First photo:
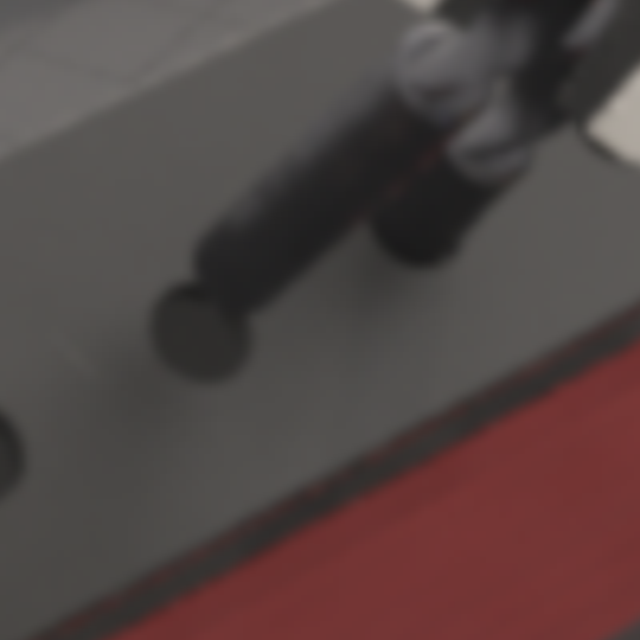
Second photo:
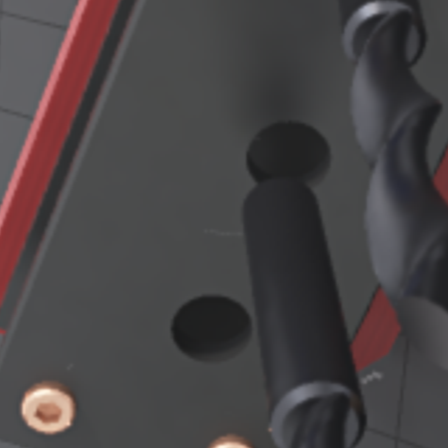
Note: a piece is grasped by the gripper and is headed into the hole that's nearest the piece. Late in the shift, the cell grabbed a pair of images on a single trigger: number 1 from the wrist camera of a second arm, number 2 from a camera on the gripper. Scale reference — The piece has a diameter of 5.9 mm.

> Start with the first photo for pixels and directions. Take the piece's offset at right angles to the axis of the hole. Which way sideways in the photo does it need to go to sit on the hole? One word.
right
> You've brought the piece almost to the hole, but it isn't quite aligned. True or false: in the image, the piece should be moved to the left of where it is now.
False
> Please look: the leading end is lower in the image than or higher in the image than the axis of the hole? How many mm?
higher, 0.6 mm
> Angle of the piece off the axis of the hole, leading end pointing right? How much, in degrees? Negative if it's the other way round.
-4.8
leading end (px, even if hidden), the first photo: (233, 273)
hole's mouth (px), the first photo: (201, 332)
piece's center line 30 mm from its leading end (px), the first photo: (460, 60)
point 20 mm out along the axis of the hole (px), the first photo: (312, 202)
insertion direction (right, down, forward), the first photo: [-0.38, 0.27, 0.89]
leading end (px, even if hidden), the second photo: (279, 208)
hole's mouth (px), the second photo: (288, 158)
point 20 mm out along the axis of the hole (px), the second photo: (295, 298)
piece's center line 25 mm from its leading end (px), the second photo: (313, 394)
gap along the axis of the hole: 7.9 mm
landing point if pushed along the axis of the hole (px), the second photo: (278, 157)
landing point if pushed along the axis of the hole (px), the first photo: (191, 322)
